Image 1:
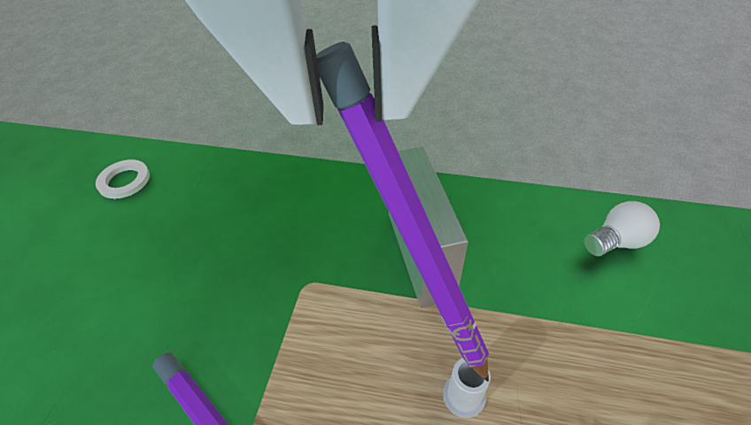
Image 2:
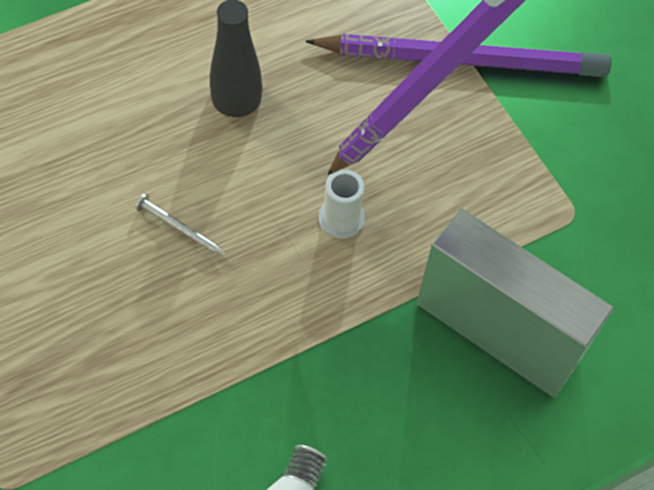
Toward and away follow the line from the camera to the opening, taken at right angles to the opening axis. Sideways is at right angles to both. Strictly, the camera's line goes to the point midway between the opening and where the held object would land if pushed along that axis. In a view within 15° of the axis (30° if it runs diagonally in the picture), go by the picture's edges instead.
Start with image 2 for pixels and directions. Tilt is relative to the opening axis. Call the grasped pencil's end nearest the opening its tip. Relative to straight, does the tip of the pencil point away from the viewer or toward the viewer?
toward
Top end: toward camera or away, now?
away
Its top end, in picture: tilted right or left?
right
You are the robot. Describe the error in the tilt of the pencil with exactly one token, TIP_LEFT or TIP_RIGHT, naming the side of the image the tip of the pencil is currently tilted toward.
TIP_LEFT
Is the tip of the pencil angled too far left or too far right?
Too far left
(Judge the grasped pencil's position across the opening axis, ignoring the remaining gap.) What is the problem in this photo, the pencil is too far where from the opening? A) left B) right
A
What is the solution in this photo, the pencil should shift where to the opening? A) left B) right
B
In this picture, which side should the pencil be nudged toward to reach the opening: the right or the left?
It should be nudged toward the right.
